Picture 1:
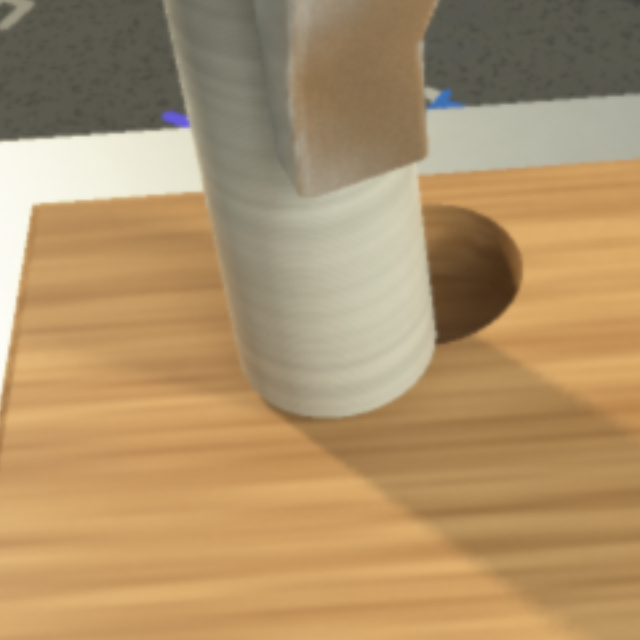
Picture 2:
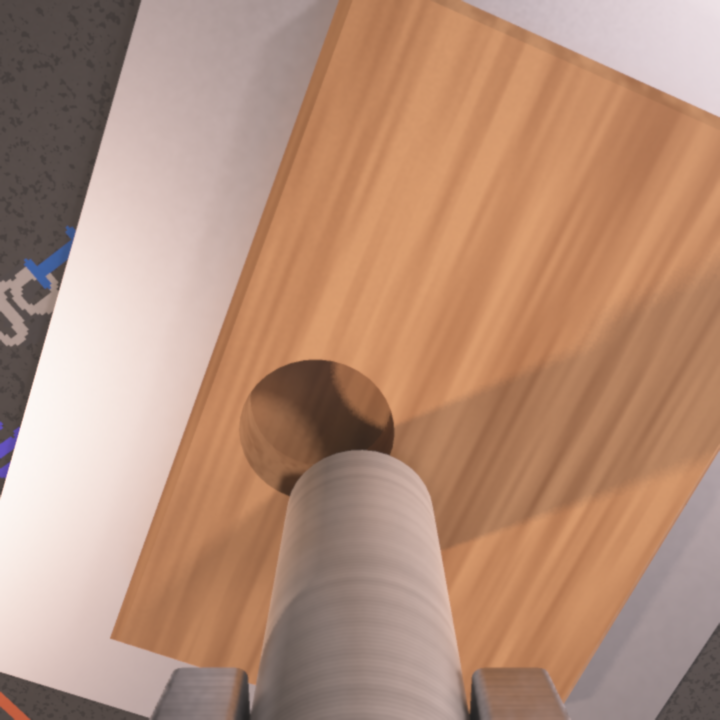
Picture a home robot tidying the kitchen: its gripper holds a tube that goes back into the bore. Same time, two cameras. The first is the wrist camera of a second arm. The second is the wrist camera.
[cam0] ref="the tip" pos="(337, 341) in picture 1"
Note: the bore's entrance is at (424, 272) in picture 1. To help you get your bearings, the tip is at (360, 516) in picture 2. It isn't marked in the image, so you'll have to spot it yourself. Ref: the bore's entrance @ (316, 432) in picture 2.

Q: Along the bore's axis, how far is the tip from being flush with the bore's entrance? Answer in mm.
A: 1.3 mm
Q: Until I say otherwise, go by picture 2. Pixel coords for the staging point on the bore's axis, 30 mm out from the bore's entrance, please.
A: (303, 535)
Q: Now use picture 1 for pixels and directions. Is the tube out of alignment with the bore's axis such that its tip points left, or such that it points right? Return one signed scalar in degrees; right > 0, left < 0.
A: 0
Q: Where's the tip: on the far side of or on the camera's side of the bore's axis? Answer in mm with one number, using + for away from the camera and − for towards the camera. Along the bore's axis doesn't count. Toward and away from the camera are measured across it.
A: -10.7
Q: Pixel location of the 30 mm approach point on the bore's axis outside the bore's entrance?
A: (403, 92)
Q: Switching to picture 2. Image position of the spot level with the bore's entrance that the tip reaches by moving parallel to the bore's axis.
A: (360, 512)
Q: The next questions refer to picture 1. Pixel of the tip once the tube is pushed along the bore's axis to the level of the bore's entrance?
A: (338, 348)
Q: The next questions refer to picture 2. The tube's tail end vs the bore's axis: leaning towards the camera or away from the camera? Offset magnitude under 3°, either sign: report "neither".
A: neither
